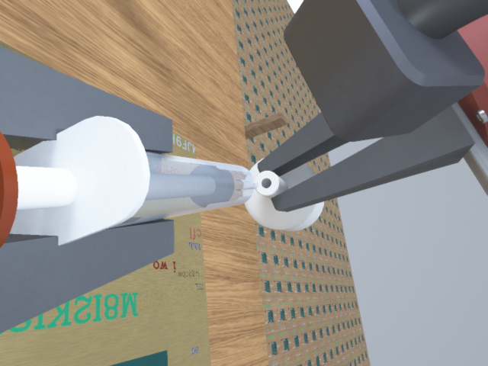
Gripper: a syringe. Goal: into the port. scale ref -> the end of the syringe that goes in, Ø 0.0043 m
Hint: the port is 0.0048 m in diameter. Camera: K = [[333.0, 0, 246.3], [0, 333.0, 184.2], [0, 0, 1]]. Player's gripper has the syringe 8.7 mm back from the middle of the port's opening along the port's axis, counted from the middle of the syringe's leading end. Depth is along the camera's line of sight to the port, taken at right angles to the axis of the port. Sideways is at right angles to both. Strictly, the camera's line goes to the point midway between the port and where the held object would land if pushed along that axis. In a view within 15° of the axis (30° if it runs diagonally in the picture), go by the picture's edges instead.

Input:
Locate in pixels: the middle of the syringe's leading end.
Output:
[254, 184]
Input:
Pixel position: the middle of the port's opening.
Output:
[266, 183]
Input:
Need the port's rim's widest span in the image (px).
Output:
10 px
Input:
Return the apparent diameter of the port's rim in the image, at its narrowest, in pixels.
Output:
10 px
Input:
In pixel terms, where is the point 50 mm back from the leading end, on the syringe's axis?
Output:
[204, 185]
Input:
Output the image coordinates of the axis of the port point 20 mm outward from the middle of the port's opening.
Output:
[253, 175]
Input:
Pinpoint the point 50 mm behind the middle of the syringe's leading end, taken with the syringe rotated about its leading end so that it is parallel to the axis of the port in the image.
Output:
[205, 159]
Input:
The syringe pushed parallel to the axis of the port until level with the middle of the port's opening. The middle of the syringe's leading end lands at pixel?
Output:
[260, 187]
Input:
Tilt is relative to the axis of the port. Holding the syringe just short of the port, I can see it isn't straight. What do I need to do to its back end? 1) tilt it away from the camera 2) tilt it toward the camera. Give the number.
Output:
1
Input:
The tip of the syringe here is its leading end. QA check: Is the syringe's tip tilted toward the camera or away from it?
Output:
The tip is tilted 4.3° away from the camera.
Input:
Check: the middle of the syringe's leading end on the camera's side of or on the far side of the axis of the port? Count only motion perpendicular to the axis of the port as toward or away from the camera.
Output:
far side
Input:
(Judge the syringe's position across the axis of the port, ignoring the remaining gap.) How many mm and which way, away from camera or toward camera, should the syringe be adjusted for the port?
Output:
1.5 mm toward the camera.
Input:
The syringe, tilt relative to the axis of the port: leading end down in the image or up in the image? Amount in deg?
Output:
up, 7.9 degrees
